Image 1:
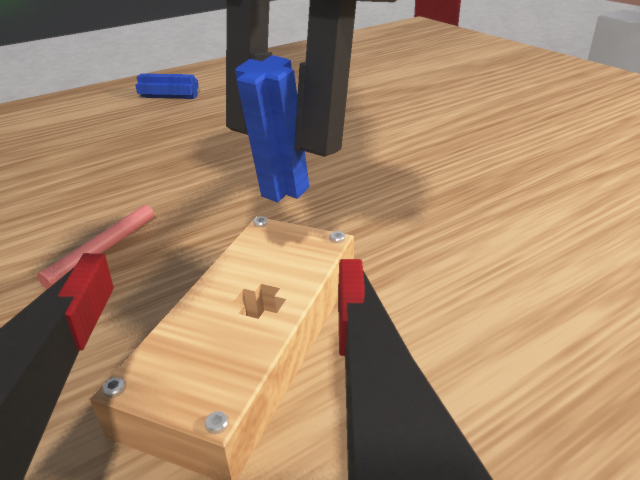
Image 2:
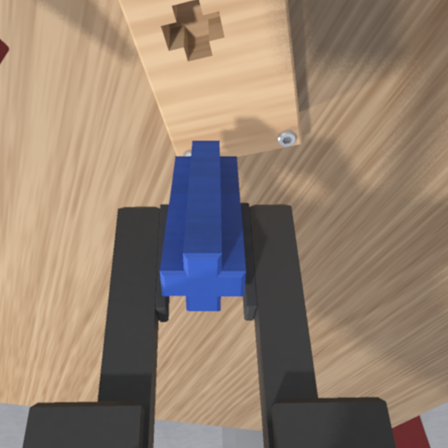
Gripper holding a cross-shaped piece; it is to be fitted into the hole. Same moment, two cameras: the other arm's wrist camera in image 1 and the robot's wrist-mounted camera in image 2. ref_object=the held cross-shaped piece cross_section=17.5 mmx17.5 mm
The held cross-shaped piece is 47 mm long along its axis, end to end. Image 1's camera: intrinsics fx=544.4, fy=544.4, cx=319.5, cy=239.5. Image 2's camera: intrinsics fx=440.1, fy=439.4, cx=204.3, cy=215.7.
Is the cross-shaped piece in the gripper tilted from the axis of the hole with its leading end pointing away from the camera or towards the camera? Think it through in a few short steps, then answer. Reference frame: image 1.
If it were straight, the cross-shaped piece would be seen about 61° from end-on
It's seen about 53° from end-on
Its back end leans 61 - 53 = 8° towards the camera, so its leading end points away from the camera
=> away
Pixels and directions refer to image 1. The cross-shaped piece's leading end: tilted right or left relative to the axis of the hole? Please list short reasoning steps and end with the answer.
Leading end at x=284, y=188
30 mm back along its center line: x=272, y=115
If it were straight, that would be at x=278, y=109
The difference has a component of 7.1 px left
At about 3.02 px/mm, that's 7.1 / 3.02 = 2.4 mm
Its back end leans asin(2.4 / 30) = 5° that way, so its leading end points right
=> right
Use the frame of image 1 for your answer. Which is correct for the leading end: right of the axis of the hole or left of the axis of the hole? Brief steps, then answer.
Leading end at x=284, y=188, hole at x=259, y=300
Gap along the axis ≈ 35.9 mm
Pushed straight in, it lands at x=290, y=265
Its miss has a component of 34.5 px right
Scale that way ≈ 2.59 px/mm
Offset = 34.5 / 2.59 = 13.3 mm
=> right
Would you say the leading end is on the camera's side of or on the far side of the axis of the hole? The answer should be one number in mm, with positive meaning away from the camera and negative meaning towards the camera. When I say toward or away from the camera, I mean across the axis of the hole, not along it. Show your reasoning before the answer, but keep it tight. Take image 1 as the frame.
Image 1: leading end at x=284, y=188, hole at x=259, y=300
Image 2: leading end at x=206, y=165, hole at x=193, y=31
Let g be the gap along the axis, d the offset away from image 1's camera, and s the offset to the right in image 1
s ≈ 13.3 mm
In image 1 it looks 39.3 mm out along the axis: 0.76 g + 0.65 d - 0.03 s = 39.3
In image 2 it looks 3.8 mm across the axis (right is positive): 0.7 d - 0.72 s = 3.8
Solving: g = 35.9 mm, d = 19.1 mm
=> +19.1
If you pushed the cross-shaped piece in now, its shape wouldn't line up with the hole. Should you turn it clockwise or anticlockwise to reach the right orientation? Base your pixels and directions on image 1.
Turn it anticlockwise.
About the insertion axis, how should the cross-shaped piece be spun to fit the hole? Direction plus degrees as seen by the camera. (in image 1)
CCW 13°
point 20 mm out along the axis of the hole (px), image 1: x=254, y=257
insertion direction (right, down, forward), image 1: [0.03, 0.82, 0.57]
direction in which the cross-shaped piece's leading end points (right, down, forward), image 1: [0.09, 0.73, 0.68]
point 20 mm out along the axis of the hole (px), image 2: x=193, y=64
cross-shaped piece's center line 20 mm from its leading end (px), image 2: x=205, y=207
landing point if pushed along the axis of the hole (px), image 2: x=204, y=97
